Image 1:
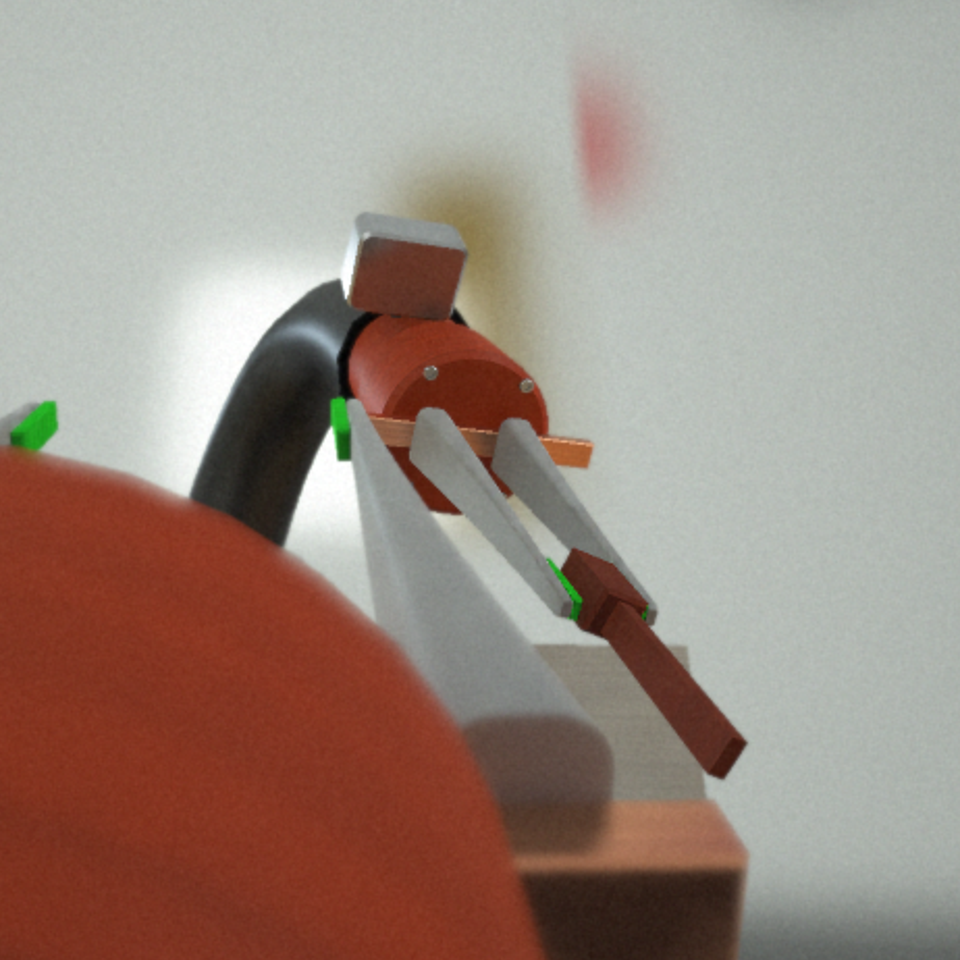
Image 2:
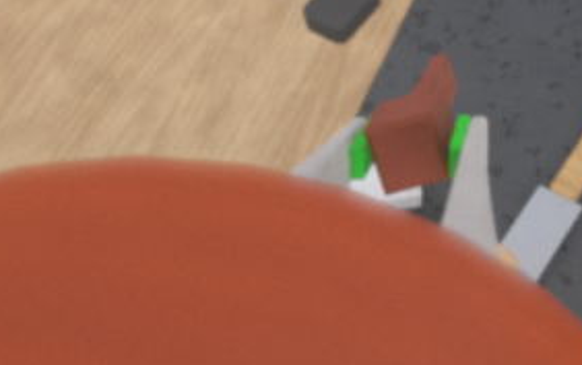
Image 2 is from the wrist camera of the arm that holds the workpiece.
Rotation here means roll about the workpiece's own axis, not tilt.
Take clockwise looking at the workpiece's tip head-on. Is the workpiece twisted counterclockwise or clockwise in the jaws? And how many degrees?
16° clockwise
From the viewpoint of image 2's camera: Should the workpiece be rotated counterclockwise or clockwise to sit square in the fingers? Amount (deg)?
16° clockwise
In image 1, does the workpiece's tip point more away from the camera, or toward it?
toward
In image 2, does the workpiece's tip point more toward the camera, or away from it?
away
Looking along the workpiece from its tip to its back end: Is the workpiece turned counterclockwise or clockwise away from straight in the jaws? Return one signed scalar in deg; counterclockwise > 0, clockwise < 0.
-16
